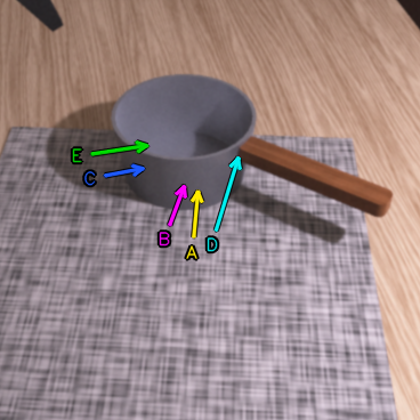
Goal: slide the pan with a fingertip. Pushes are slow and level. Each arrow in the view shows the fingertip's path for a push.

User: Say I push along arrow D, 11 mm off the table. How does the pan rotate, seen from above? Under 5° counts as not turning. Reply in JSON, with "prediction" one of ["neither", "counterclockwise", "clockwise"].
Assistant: {"prediction": "counterclockwise"}
